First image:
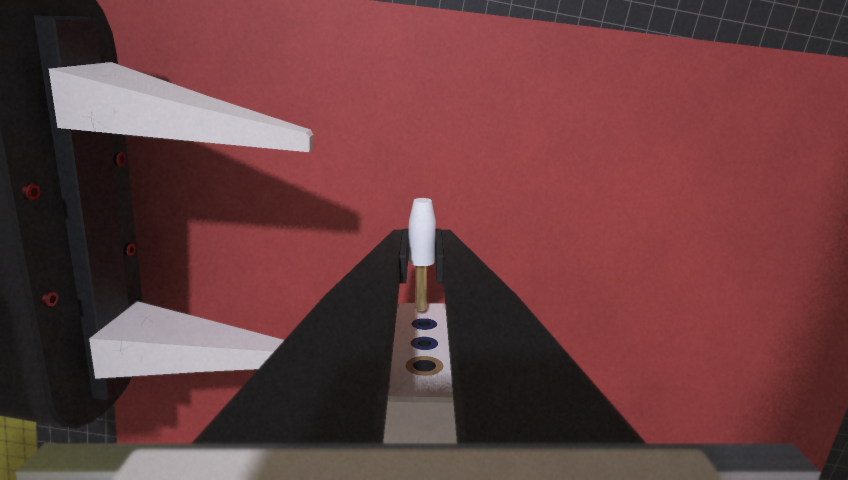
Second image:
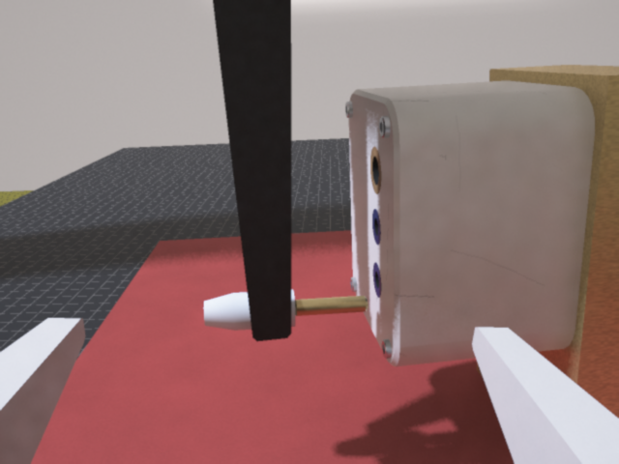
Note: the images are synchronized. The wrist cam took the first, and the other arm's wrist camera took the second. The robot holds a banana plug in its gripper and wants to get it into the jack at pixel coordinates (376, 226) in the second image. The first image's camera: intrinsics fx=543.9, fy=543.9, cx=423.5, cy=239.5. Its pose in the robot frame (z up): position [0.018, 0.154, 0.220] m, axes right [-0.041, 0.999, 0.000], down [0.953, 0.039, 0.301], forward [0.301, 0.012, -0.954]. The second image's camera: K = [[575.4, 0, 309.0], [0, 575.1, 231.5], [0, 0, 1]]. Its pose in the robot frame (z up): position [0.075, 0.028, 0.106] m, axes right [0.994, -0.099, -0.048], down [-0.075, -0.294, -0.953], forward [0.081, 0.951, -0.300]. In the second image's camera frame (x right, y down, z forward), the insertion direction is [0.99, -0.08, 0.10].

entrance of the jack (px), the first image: (424, 343)
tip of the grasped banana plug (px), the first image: (420, 309)
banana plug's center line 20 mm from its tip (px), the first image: (421, 255)
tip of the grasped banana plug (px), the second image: (366, 303)
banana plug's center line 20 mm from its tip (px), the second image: (285, 308)
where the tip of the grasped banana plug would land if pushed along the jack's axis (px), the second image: (378, 302)
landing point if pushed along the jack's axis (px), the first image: (420, 316)

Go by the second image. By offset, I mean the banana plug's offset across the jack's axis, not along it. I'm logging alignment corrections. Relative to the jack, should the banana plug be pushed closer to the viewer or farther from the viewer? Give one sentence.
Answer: It should be pushed closer to the viewer.

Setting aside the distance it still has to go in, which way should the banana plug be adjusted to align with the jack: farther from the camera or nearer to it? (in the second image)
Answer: Nearer

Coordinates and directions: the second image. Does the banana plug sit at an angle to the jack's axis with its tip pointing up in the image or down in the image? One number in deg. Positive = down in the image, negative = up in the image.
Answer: +2.0

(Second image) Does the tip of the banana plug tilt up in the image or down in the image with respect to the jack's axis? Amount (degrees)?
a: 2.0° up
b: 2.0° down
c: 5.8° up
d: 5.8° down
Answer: b

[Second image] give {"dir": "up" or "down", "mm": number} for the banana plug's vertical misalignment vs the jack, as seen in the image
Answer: {"dir": "down", "mm": 18}

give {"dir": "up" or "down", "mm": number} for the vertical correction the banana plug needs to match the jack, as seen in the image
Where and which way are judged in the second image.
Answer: {"dir": "up", "mm": 18}

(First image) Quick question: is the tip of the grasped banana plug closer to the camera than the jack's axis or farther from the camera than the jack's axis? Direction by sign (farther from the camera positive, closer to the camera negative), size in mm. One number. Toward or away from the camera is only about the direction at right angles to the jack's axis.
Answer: +19

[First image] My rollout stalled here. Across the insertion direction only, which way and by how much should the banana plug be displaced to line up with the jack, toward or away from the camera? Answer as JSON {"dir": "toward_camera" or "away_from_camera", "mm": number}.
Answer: {"dir": "toward_camera", "mm": 19}

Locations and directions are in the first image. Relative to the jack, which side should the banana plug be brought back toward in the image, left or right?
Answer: Right

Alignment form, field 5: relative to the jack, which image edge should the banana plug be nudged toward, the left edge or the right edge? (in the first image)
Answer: Right edge
